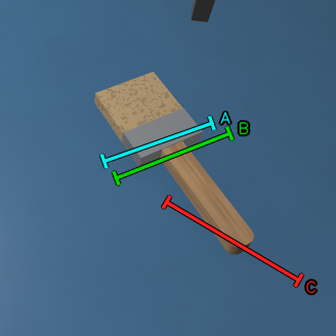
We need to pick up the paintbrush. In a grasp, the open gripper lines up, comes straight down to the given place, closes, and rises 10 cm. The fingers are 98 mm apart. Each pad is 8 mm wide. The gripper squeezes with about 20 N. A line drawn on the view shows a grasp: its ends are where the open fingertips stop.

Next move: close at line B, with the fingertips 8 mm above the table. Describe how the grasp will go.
It's held firmly, and lifts cleanly.
